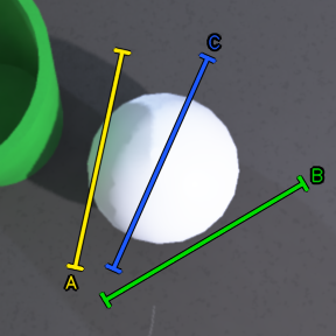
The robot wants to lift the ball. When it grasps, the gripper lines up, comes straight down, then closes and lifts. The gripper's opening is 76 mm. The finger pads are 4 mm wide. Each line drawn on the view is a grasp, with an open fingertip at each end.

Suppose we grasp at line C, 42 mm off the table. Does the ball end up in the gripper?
No.
